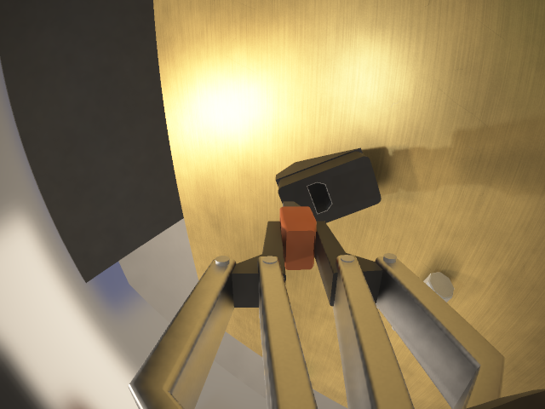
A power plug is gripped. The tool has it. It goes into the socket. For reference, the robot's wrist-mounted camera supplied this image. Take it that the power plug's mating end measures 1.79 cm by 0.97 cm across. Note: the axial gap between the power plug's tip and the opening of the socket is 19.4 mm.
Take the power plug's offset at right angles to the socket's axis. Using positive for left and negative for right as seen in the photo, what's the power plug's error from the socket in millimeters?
+18.6 mm

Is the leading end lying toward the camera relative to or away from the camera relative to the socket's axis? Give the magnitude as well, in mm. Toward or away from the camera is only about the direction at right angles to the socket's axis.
Away, 1.3 mm

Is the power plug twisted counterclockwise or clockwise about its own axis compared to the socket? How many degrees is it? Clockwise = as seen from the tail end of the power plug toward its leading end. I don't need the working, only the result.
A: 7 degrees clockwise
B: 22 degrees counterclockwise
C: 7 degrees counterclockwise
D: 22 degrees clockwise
D

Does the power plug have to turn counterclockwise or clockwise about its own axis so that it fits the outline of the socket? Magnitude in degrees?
Counterclockwise, 22 degrees

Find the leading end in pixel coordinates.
(291, 217)

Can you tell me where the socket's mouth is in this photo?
(320, 197)

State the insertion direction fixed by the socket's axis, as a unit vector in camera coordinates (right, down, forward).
[0.05, -0.31, 0.95]

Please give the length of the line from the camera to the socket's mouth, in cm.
18.0 cm

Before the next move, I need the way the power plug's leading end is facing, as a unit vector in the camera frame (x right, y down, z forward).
[-0.01, -0.29, 0.96]

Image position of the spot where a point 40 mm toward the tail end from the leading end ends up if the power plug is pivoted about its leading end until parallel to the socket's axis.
(293, 251)

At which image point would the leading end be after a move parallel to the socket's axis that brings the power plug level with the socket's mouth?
(290, 205)

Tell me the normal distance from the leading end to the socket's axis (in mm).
18.6 mm
